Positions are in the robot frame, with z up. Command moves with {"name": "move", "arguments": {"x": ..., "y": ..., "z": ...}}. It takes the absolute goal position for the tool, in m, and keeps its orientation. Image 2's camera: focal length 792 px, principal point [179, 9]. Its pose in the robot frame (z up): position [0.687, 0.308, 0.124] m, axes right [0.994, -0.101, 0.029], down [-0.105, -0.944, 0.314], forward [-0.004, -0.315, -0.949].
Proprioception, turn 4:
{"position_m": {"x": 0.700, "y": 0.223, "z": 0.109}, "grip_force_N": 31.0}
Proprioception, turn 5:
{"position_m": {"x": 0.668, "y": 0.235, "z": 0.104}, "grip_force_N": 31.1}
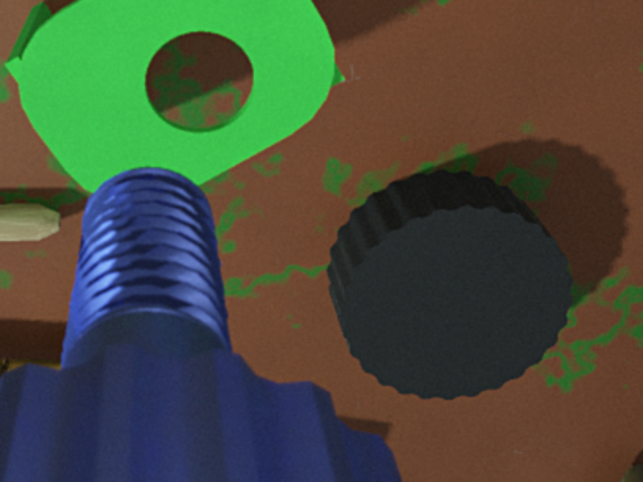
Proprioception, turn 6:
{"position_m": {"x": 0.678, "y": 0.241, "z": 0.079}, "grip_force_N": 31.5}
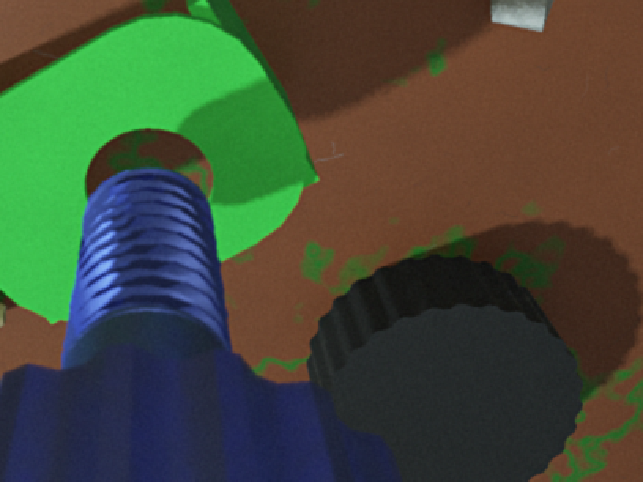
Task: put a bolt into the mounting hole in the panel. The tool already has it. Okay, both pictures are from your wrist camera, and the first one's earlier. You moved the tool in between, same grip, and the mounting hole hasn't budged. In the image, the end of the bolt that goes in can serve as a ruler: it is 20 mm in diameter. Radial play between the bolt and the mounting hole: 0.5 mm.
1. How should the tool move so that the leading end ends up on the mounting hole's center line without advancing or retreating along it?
{"name": "move", "arguments": {"x": 0.678, "y": 0.241, "z": 0.079}}
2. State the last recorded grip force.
31.5 N
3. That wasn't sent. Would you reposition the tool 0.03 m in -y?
{"name": "move", "arguments": {"x": 0.678, "y": 0.211, "z": 0.079}}
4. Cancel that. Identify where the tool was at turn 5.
{"x": 0.668, "y": 0.235, "z": 0.104}
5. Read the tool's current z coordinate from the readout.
0.079 m
